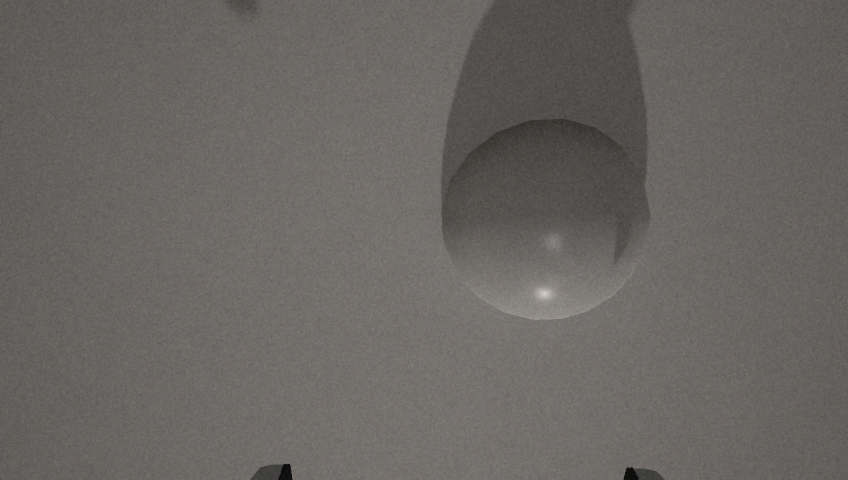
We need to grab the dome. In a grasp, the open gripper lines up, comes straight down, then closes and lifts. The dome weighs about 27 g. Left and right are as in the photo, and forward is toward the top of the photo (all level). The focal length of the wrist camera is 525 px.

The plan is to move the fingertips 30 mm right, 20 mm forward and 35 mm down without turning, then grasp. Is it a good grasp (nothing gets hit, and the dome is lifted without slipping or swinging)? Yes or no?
No
